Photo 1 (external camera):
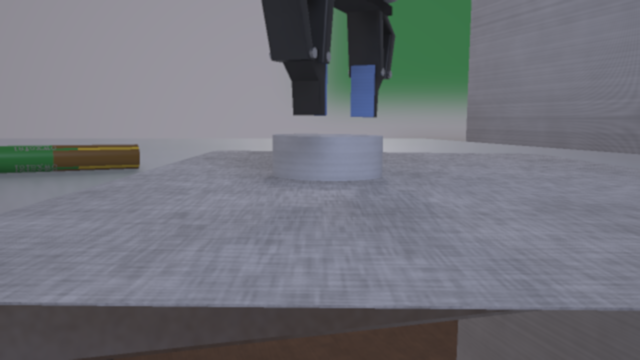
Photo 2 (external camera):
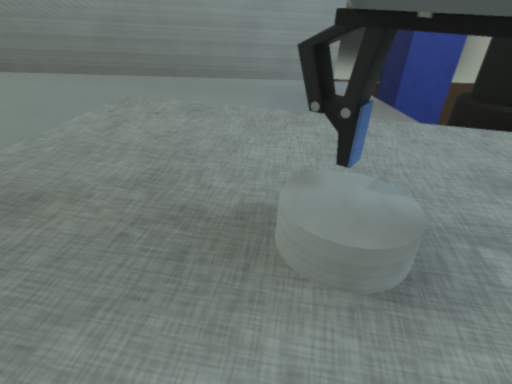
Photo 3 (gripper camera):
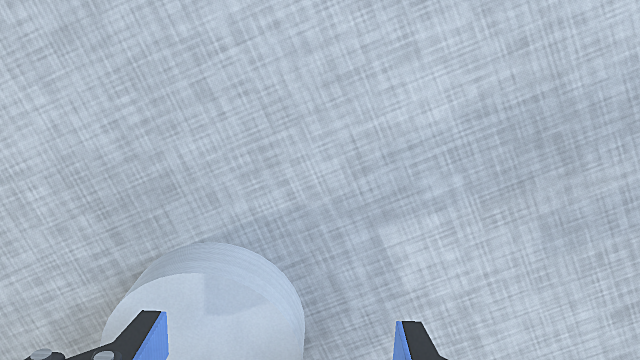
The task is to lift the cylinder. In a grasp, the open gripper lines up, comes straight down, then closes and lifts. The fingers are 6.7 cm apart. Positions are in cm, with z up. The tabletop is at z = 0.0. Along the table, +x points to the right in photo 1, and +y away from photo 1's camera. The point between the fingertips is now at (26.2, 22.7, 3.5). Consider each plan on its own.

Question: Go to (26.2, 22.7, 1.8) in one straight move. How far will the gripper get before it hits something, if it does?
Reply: About 1.1 cm

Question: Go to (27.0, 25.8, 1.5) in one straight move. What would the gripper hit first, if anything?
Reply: The cylinder

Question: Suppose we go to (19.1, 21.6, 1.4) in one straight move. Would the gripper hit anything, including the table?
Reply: Yes.
